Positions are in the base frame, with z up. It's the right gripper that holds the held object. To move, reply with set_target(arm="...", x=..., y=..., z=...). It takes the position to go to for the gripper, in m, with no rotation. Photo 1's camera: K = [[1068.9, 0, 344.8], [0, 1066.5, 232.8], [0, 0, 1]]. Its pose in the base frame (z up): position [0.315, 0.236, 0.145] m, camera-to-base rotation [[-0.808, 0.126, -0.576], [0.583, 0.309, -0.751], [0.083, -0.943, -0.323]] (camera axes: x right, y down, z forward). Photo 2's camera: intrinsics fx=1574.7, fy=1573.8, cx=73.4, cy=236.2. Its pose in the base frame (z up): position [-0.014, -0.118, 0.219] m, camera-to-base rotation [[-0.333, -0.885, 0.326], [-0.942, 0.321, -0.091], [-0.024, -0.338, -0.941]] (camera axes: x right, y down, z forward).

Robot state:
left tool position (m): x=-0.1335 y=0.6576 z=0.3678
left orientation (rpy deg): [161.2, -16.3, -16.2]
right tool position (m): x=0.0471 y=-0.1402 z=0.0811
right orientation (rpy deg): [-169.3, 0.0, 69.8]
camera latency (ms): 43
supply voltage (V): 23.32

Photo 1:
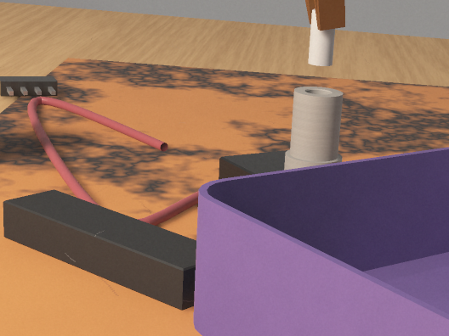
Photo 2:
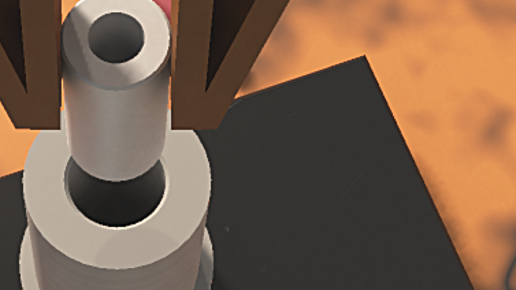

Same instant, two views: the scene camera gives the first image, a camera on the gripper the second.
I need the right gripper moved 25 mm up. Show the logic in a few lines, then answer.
Now at x=0.0471 y=-0.1402 z=0.0811
Move by x=0.0000 y=0.0000 z=0.0250
x: 0.0471 + 0.0000 = 0.0471
y: -0.1402 + 0.0000 = -0.1402
z: 0.0811 + 0.0250 = 0.1061
Answer: set_target(arm="right", x=0.0471, y=-0.1402, z=0.1061)
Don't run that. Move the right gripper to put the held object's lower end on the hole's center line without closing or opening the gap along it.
set_target(arm="right", x=0.0468, y=-0.1402, z=0.0811)
